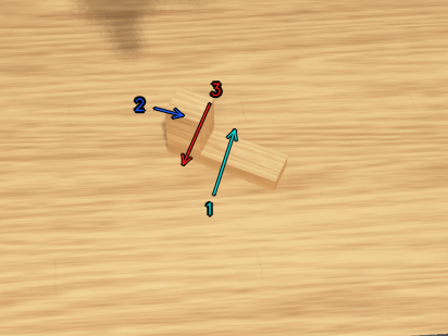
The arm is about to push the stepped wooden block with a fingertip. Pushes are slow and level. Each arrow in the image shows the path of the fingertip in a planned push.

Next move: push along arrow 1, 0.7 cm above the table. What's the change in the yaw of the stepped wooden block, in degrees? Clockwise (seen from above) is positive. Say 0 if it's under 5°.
-67
